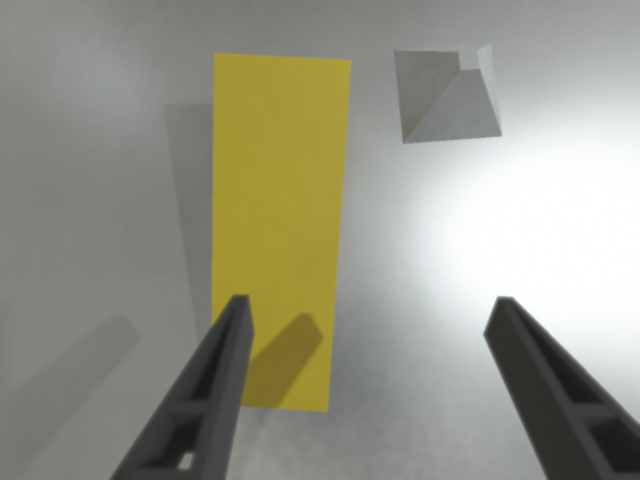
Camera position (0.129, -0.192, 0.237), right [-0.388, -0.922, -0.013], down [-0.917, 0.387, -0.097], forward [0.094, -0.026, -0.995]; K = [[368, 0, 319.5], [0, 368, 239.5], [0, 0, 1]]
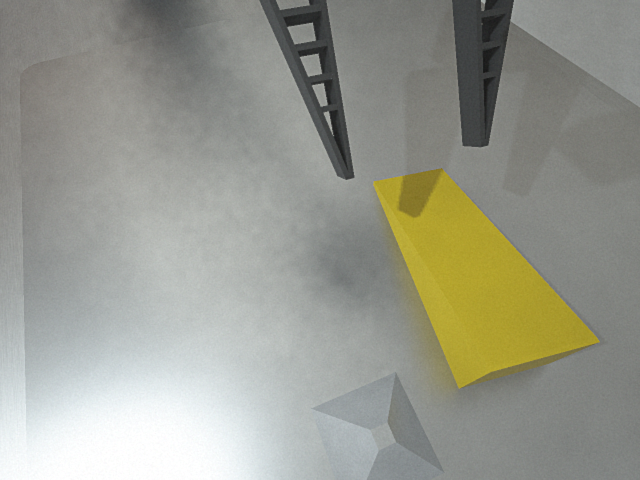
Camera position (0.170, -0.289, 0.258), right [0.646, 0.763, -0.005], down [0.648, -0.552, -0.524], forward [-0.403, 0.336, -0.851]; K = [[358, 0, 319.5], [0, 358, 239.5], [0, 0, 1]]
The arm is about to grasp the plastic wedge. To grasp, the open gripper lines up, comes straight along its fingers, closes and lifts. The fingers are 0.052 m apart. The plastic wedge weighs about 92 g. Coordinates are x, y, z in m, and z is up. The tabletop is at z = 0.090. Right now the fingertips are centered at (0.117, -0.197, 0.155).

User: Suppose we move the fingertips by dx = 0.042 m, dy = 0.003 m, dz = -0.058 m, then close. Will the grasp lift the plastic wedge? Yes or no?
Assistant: No

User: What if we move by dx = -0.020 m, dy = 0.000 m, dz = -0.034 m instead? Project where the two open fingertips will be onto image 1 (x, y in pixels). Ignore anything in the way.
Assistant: (298, 365) and (469, 366)

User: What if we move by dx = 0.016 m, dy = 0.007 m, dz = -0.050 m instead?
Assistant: (245, 265) and (390, 266)

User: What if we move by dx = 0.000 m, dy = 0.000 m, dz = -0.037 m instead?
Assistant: (274, 302) and (437, 303)

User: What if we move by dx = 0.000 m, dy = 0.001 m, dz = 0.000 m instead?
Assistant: (247, 316) and (485, 317)

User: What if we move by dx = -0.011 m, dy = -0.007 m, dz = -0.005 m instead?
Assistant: (304, 344) and (530, 346)

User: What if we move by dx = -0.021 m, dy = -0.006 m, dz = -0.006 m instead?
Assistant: (314, 386) and (542, 388)
